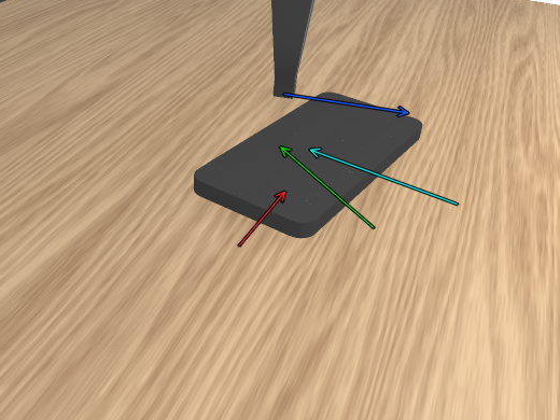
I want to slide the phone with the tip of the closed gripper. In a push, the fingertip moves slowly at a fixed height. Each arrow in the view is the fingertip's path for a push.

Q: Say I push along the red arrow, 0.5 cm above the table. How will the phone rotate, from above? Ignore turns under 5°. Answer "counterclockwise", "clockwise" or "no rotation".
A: no rotation
